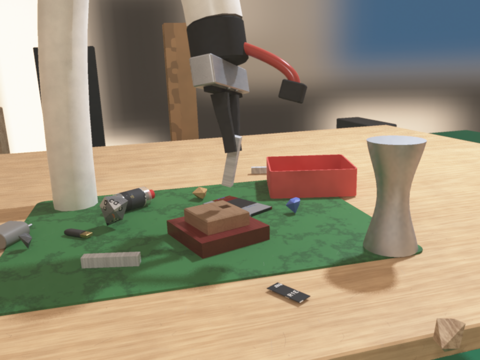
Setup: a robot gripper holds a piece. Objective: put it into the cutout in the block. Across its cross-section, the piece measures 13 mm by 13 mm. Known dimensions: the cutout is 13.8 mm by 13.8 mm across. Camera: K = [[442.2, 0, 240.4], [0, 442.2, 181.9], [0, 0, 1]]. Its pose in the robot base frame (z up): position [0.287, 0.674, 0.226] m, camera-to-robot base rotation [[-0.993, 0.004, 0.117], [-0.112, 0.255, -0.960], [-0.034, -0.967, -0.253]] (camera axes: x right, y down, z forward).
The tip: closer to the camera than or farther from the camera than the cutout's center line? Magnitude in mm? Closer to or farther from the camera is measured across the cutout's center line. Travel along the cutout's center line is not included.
Unclear from this view: somewhere between 12.0 mm closer and 7.0 mm farther. A closer look or another angle would help.
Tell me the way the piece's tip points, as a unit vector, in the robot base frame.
[0.22, -0.03, -0.98]
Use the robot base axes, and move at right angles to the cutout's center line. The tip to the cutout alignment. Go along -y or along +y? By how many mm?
Hard to tell from this view: somewhere between 19.0 mm -y and 2.0 mm -y. I'd look again from closer, or from another side.
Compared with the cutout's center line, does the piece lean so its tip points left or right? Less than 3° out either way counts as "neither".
Left
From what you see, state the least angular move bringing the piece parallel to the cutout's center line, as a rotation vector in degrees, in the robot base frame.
[2, 13, 0]
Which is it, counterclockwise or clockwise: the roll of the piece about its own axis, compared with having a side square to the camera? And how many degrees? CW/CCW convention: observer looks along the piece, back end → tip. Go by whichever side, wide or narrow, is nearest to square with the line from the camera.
Hard to tell from this view: somewhere between 39° clockwise and 10° counterclockwise. I'd look again from closer, or from another side.
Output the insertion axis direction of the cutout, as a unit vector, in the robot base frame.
[0.00, 0.00, -1.00]
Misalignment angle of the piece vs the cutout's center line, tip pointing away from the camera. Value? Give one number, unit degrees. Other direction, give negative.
4
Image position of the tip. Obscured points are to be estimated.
(227, 184)
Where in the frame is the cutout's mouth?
(224, 206)
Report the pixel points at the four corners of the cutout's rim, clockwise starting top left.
(218, 206), (226, 204), (231, 206), (223, 208)
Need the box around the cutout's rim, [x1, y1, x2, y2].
[218, 204, 231, 208]
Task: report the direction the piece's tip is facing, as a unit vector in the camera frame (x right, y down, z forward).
[-0.18, 0.94, 0.30]
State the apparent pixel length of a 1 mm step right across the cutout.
0.7
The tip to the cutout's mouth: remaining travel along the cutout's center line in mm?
32.8 mm
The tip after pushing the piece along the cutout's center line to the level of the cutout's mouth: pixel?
(228, 208)
